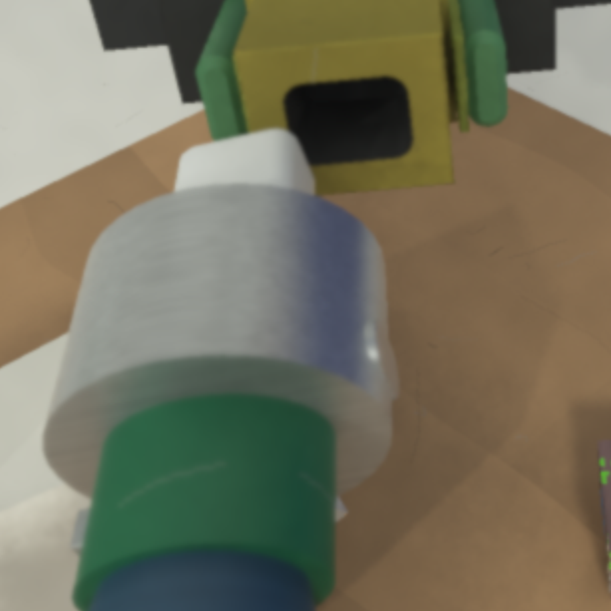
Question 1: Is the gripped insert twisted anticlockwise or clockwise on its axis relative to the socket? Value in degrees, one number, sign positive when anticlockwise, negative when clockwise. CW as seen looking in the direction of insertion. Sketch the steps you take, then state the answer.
Across its tip, its midline runs from (194, 180) to (303, 156)
Matched to the socket, that would run from (192, 174) to (305, 163)
So it's rolled about 9° anticlockwise
Answer: 9
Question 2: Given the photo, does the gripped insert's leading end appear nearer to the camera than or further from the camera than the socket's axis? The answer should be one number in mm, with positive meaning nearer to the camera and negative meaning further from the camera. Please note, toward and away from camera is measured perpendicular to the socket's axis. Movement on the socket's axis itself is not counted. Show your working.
Tip at (248, 169), socket at (349, 122)
Gap along the axis ≈ 3.0 mm
Pushed straight in, it lands at (251, 158)
Its miss has a component of 53.2 px further from the camera
Scale that way ≈ 6.52 px/mm
Offset = 53.2 / 6.52 = 8.2 mm
Answer: -8.2
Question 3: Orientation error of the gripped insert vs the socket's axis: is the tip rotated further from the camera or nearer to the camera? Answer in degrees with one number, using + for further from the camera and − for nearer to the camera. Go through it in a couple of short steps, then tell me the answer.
Tip at (248, 169)
50 mm back along its center line: (213, 509)
If it were straight, that would be at (178, 444)
The difference has a component of 69.0 px further from the camera
At about 7.29 px/mm, that's 69.0 / 7.29 = 9.5 mm
Its rear end leans asin(9.5 / 50) = 11° that way, so its tip points nearer to the camera
Answer: -11
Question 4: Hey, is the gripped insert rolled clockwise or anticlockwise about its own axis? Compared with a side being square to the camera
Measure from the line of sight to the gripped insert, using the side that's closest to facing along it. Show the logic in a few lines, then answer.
Across its tip, its midline runs from (194, 180) to (303, 156)
Square to the camera, that would run from (190, 162) to (305, 175)
So it's rolled about 25° anticlockwise
Answer: anticlockwise
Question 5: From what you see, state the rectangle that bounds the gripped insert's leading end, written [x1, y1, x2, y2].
[177, 125, 316, 209]
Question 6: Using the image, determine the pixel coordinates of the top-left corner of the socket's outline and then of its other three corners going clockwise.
(279, 85), (406, 73), (415, 157), (294, 167)
